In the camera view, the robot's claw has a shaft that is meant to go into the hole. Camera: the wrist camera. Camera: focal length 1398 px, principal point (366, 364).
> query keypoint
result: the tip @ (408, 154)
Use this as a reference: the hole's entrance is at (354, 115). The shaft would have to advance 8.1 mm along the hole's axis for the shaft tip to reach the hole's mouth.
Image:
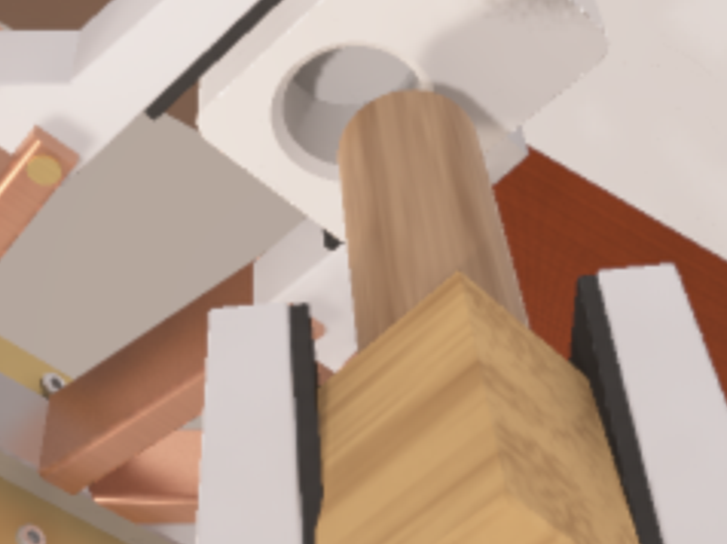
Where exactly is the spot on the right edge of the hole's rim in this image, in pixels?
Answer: (426, 107)
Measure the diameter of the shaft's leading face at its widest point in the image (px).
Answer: 142 px
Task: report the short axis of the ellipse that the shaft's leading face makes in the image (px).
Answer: 124 px
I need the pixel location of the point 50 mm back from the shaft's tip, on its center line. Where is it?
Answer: (457, 417)
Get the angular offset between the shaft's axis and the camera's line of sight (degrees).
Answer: 29.3 deg
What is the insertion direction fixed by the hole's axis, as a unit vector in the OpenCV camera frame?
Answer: [-0.05, -0.70, 0.71]
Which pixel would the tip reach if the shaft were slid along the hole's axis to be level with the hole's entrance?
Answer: (404, 115)
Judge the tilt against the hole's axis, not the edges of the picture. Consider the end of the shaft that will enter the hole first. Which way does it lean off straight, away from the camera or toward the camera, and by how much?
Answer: Away from the camera, 7.2°
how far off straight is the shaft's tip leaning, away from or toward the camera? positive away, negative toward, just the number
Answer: +7.2°
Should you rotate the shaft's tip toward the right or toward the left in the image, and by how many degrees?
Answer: Toward the right, 1.6°
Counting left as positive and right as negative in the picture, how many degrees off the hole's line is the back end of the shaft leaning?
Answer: -1.6°
